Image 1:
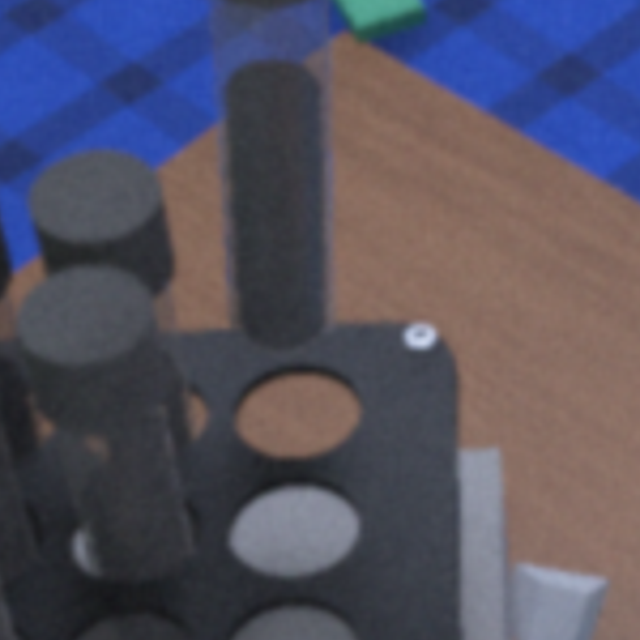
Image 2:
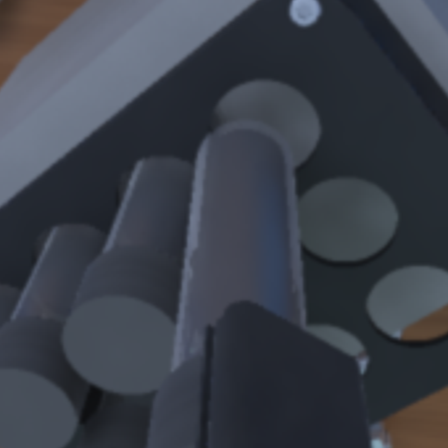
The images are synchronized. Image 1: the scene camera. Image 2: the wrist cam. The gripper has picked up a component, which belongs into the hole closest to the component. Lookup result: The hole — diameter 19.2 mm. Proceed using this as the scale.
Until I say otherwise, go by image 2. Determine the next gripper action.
Swing the component's back end 4° left and 3° farther from the camera, pivoting on its tip. Shift the component 2 mm right and 1 mm farther from the camera. Then push it straight in.
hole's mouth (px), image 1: [297, 410]
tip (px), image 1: [282, 324]
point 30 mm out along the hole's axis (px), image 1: [273, 259]
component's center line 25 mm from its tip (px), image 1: [277, 194]
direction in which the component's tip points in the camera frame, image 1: [-0.05, 0.53, 0.85]
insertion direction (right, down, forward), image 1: [0.04, 0.54, 0.84]
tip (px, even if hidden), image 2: [244, 162]
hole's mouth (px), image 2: [264, 132]
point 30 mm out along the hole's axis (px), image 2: [250, 219]
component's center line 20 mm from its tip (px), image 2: [243, 221]
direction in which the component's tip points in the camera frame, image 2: [0.06, -0.53, 0.85]
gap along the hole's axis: 15 mm
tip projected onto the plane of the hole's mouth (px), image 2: [252, 122]
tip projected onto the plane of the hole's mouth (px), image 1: [293, 397]

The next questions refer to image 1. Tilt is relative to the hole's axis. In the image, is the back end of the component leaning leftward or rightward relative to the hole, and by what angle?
Rightward, 5°
